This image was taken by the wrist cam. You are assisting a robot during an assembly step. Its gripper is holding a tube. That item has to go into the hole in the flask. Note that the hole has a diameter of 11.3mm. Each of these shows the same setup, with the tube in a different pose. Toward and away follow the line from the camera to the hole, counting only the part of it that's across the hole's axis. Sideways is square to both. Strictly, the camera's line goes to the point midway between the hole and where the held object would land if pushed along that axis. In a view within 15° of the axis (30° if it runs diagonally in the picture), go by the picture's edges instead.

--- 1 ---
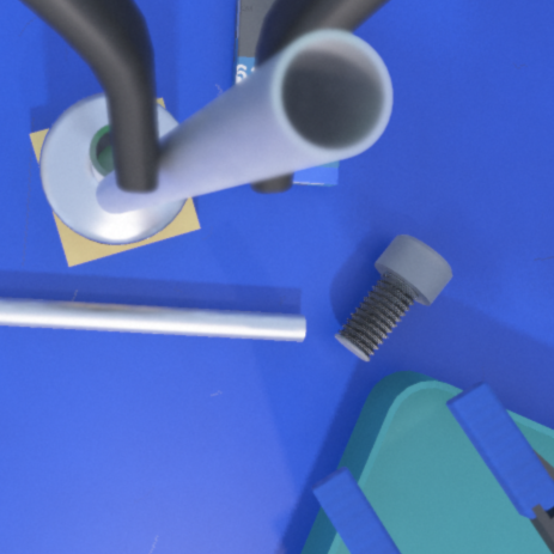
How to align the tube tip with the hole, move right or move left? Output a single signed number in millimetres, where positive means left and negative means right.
-1
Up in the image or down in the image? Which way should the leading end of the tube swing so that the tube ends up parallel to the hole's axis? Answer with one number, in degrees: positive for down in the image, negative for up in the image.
0

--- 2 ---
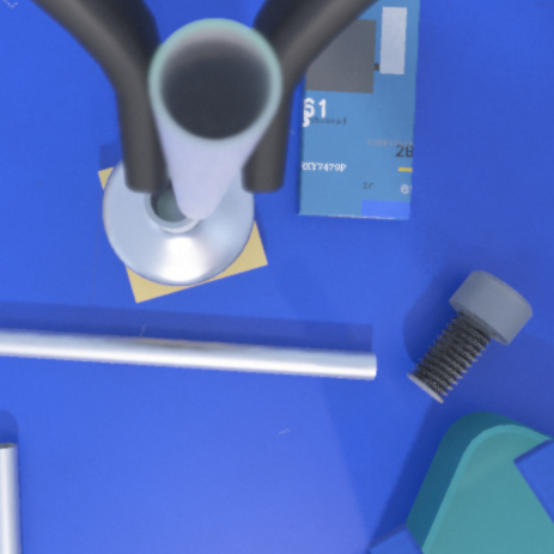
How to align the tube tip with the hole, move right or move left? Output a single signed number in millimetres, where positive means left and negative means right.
6
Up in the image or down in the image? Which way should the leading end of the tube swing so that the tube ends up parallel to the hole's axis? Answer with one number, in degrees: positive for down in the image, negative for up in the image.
0

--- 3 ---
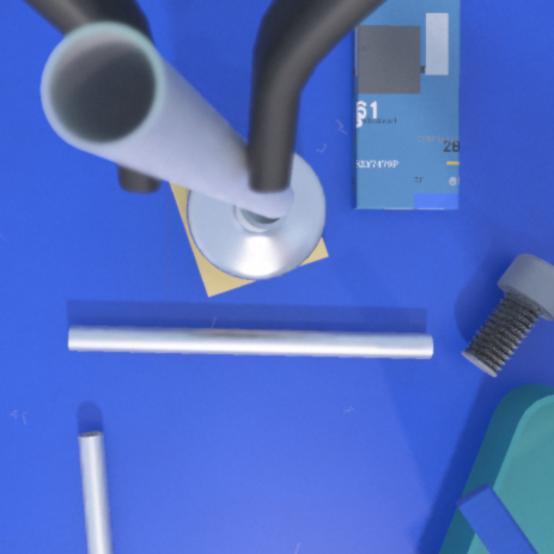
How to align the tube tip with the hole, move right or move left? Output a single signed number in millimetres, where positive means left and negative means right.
0
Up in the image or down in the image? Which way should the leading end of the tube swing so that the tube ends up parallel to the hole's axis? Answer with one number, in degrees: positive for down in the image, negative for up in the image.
0

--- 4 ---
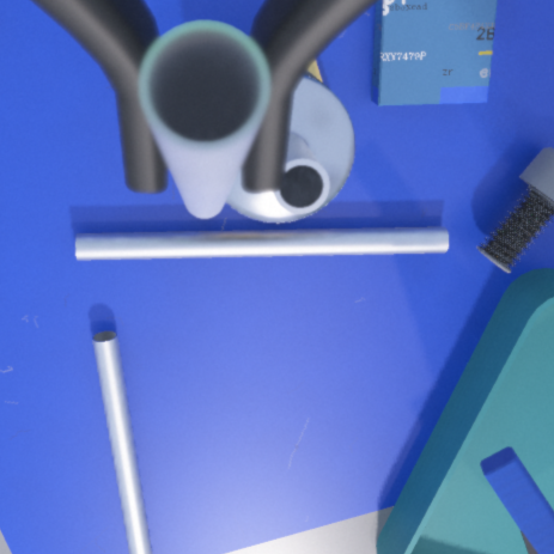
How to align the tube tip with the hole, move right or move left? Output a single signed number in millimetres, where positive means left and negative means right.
-23
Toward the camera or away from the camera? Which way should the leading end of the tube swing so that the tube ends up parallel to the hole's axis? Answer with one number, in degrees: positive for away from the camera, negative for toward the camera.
-20

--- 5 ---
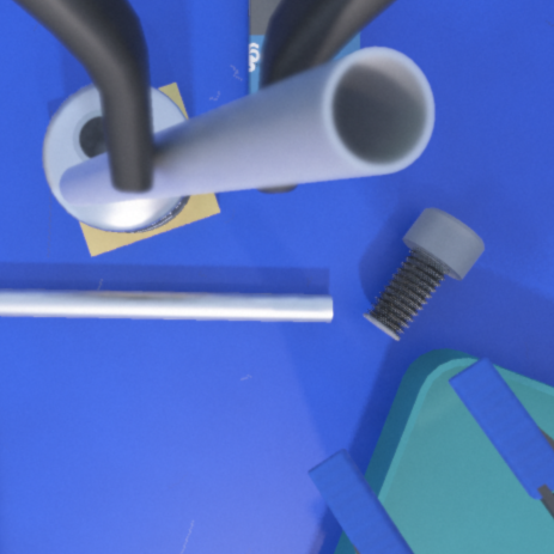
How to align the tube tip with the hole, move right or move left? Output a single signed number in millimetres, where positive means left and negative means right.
-4
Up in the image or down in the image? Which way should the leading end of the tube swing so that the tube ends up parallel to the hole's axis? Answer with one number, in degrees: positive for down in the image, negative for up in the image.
1

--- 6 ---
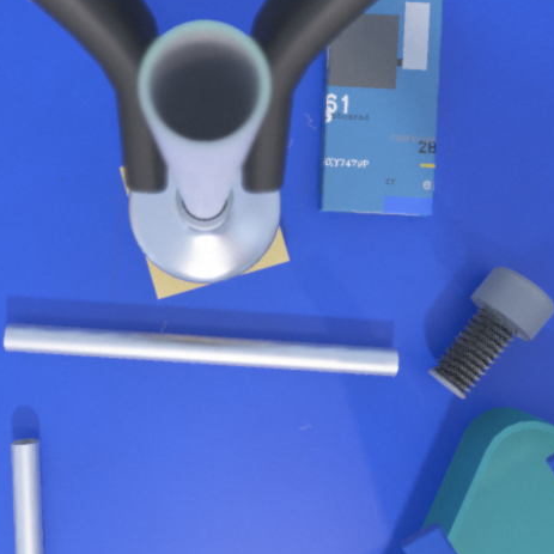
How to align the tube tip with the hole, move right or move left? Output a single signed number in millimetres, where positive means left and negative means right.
0
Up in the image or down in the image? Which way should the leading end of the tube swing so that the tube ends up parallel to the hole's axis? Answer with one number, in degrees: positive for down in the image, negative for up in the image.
0

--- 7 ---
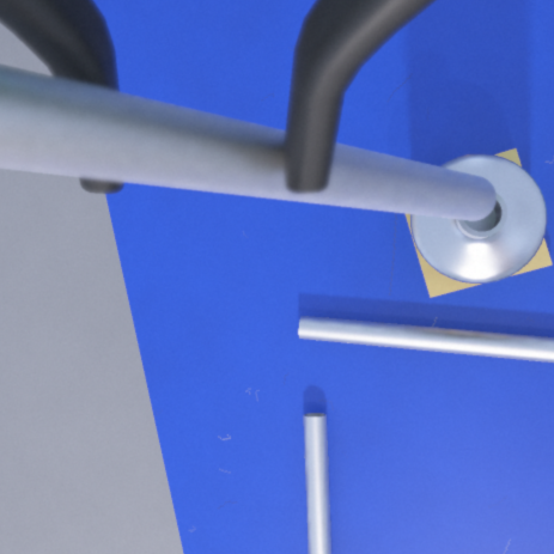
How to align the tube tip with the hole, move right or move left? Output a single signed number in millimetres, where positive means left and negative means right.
-5
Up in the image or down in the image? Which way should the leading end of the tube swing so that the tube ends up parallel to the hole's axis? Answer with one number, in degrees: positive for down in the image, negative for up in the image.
0

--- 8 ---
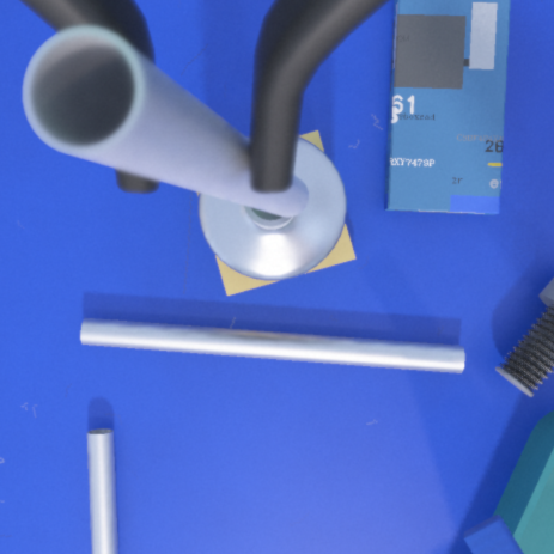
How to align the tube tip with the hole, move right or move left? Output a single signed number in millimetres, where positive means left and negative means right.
4
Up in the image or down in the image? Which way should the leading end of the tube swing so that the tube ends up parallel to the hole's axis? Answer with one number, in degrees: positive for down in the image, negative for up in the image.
0
